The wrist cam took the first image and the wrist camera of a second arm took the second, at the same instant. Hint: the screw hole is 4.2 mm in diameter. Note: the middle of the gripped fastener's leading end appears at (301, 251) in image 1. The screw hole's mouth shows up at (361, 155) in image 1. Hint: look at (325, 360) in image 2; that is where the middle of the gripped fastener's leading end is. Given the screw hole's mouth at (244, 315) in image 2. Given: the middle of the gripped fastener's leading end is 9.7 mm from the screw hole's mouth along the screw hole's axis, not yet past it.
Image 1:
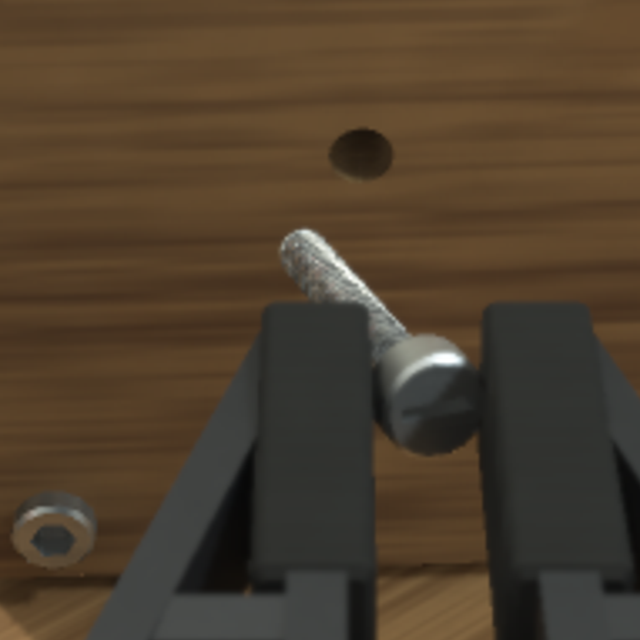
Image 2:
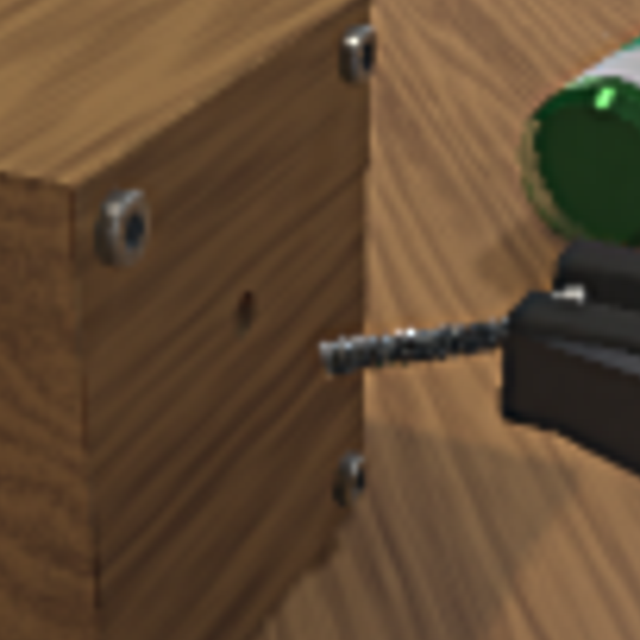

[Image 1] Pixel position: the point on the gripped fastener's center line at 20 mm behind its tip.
(420, 389)

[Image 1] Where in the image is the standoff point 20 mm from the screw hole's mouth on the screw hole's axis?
(381, 355)

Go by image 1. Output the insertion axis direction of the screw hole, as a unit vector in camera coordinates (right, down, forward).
[-0.05, -0.46, 0.89]

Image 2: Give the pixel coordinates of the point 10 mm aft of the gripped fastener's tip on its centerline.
(441, 343)

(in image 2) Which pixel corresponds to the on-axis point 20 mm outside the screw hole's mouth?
(456, 361)

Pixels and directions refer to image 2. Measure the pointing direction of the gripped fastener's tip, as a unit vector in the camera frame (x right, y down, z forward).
[-0.97, 0.14, 0.22]

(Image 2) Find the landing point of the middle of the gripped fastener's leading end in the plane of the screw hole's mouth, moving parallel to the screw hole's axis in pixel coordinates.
(223, 337)

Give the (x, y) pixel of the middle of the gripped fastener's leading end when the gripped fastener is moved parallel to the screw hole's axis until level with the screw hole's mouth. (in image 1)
(296, 160)

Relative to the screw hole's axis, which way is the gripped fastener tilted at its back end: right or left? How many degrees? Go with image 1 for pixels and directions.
right, 17°

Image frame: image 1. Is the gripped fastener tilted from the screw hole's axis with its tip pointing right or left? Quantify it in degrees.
left, 17°

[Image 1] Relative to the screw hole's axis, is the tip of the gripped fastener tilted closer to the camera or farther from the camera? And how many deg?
farther, 13°

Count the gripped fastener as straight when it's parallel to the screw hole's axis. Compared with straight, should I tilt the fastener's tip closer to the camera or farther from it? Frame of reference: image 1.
Closer to the camera.

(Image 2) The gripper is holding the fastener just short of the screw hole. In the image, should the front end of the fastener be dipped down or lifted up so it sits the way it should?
up

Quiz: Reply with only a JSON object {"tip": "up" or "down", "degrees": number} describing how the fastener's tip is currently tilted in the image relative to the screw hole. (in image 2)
{"tip": "down", "degrees": 20}

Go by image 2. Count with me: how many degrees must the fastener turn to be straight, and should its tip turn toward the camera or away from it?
7 degrees, away from the camera.
